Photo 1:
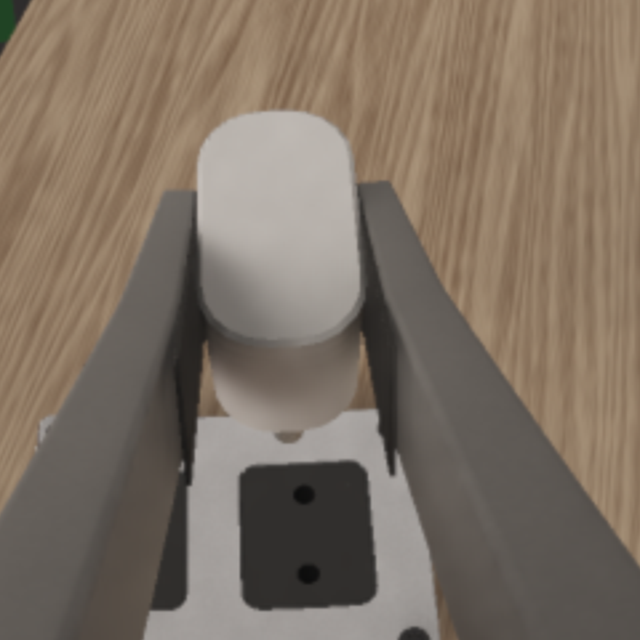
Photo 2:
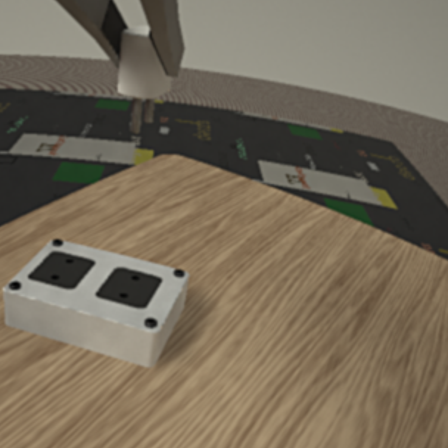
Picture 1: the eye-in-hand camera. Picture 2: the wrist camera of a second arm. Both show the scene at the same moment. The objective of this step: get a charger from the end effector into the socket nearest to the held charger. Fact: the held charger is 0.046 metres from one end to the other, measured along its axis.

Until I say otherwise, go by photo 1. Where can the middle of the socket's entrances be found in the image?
(306, 533)
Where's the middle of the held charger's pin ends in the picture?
(285, 374)
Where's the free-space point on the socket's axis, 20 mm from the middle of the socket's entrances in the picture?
(306, 509)
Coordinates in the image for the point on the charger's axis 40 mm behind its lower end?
(279, 243)
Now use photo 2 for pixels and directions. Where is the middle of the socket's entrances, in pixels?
(130, 286)
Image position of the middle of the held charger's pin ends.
(141, 126)
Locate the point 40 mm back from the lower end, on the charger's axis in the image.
(148, 43)
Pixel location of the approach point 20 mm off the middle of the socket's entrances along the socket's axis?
(133, 253)
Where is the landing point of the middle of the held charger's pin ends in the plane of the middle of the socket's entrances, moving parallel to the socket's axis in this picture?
(126, 282)
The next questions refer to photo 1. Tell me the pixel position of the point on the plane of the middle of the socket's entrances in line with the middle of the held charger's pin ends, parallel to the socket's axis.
(292, 523)
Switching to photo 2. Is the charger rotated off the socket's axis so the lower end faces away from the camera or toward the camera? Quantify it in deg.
0.0°
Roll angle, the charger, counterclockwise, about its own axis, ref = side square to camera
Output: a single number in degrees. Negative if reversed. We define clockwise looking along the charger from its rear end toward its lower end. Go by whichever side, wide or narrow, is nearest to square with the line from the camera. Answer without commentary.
-16.7
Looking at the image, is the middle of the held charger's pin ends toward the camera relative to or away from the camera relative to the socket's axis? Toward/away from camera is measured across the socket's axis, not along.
Away
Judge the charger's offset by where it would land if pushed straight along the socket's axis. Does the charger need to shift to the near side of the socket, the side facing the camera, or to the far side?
near
